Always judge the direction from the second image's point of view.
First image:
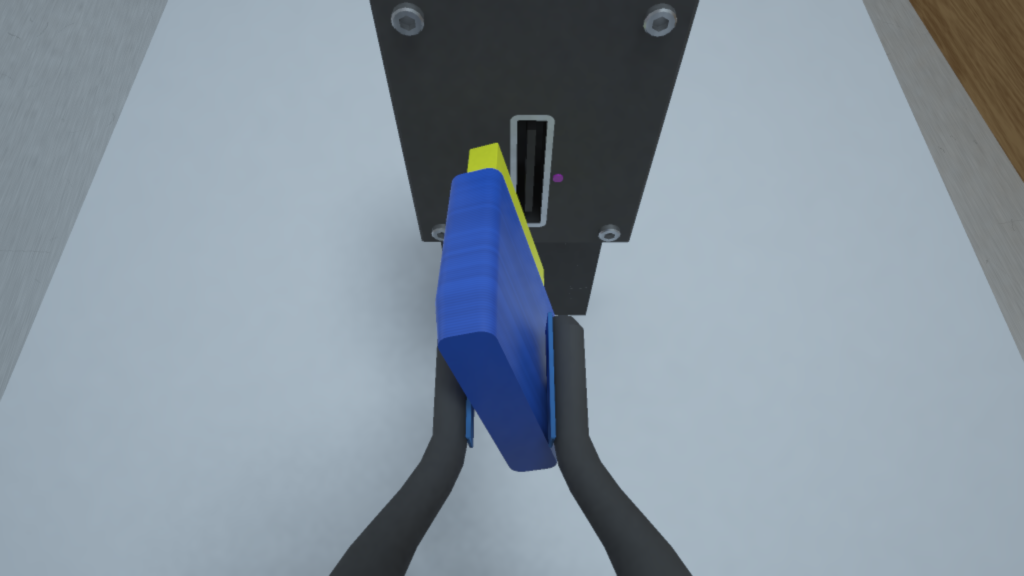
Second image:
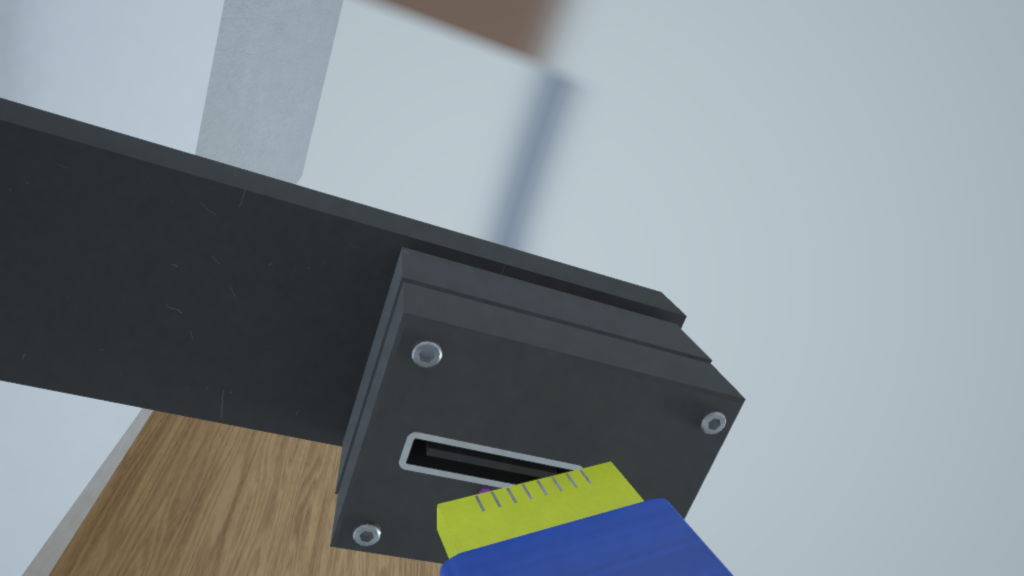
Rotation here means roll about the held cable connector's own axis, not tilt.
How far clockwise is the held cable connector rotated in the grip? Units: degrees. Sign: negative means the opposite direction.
-16.6
